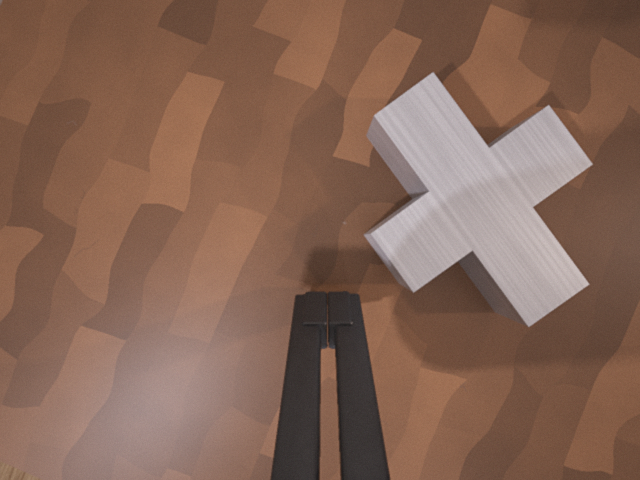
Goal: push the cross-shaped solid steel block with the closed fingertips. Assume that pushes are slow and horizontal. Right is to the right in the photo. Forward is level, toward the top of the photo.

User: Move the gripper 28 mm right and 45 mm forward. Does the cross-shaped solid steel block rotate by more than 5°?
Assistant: Yes.
